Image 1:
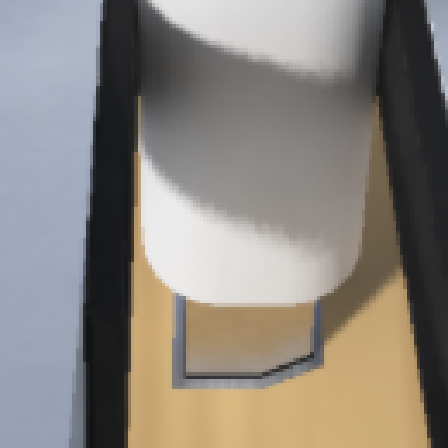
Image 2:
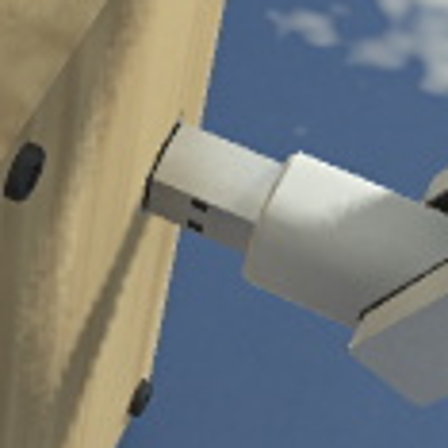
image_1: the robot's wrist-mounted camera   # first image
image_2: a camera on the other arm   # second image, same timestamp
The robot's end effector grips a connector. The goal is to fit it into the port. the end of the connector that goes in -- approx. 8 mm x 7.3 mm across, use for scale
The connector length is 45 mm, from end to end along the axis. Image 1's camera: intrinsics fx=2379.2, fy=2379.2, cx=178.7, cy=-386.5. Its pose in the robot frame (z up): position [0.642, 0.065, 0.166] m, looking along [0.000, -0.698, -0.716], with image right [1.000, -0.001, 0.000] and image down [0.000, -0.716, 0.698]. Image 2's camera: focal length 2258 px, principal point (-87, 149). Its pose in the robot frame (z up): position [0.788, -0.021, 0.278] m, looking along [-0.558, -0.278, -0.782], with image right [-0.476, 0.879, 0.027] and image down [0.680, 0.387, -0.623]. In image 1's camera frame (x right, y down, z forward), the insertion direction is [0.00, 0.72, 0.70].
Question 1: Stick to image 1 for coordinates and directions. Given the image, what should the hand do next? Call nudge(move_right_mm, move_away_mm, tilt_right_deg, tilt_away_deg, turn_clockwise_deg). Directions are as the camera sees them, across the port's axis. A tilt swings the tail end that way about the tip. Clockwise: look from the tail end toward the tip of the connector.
nudge(0.0, 0.0, 0, 0, 0)
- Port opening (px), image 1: (247, 314)
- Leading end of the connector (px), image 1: (247, 312)
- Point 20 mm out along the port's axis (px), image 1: (254, 122)
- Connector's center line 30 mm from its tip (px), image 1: (257, 7)
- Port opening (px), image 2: (159, 168)
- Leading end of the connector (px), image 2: (161, 169)
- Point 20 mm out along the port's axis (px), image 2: (339, 246)
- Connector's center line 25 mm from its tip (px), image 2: (386, 266)
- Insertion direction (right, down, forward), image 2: [-0.88, -0.39, 0.28]
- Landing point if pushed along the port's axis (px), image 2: (160, 168)
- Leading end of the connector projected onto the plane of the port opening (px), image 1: (246, 314)
